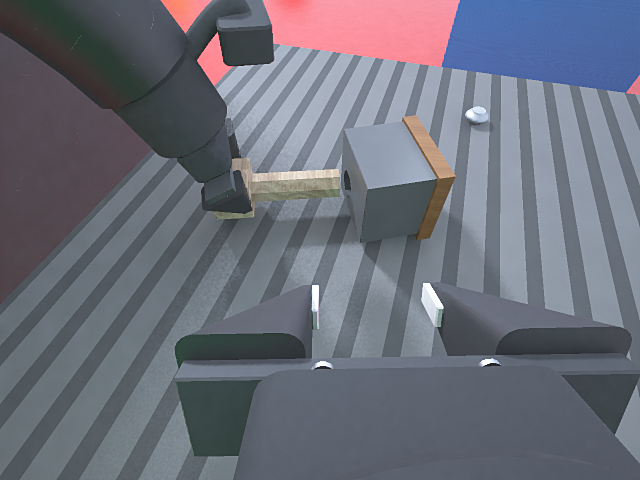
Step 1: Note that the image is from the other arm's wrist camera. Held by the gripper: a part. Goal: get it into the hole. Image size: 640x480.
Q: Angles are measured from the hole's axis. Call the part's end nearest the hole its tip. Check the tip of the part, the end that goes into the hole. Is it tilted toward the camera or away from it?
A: Toward the camera
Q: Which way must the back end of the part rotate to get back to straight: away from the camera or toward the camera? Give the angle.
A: Toward the camera, 4.4°
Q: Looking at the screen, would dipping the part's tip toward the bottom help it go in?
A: No
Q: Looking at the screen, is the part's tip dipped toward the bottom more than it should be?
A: Yes
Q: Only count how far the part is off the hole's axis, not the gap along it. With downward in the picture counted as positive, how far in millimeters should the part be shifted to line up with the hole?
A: +2.3 mm
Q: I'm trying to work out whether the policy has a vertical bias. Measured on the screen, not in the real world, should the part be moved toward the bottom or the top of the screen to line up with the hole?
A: Bottom
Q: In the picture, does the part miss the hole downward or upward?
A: It misses upward in the picture.
